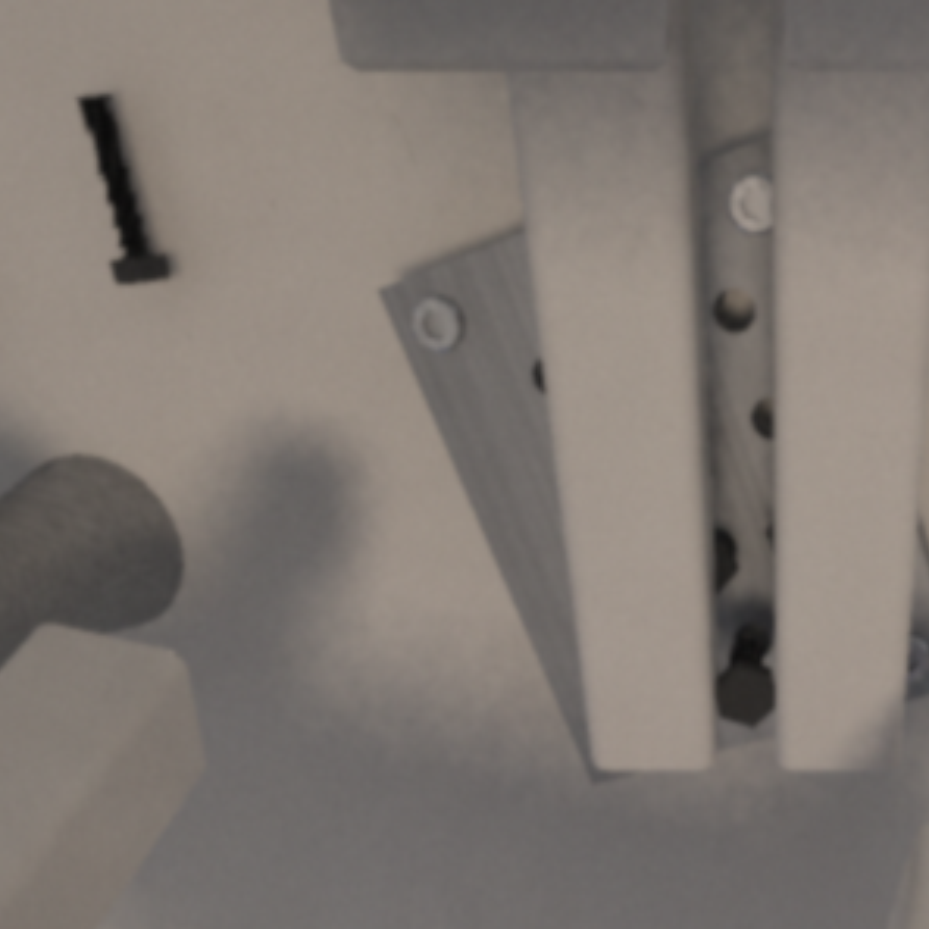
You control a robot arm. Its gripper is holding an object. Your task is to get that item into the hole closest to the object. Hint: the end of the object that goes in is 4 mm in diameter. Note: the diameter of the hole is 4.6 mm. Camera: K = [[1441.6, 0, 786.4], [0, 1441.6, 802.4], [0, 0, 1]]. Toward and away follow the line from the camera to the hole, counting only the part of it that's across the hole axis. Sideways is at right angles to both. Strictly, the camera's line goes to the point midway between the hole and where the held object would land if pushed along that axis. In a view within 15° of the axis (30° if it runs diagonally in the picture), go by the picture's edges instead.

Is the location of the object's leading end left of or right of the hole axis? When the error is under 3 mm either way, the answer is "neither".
neither
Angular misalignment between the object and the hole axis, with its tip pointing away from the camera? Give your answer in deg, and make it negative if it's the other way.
11
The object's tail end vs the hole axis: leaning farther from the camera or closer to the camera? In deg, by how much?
11° closer
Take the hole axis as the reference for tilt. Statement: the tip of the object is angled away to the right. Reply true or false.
false
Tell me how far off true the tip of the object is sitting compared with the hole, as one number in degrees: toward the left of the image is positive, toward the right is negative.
6°
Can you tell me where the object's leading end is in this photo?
(746, 653)
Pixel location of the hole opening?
(752, 642)
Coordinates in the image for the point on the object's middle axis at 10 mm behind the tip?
(746, 673)
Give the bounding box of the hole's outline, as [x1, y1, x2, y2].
[733, 623, 771, 660]
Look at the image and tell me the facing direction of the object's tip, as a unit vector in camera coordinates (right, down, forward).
[-0.02, -0.32, 0.95]
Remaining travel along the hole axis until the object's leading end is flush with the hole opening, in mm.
3.7 mm
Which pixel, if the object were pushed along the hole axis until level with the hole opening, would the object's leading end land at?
(751, 642)
